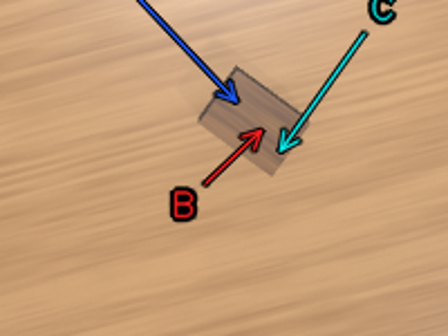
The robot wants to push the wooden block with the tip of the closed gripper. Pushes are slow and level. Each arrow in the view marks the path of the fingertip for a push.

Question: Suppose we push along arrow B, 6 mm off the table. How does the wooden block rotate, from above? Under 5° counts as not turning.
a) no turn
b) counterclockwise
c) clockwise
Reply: b
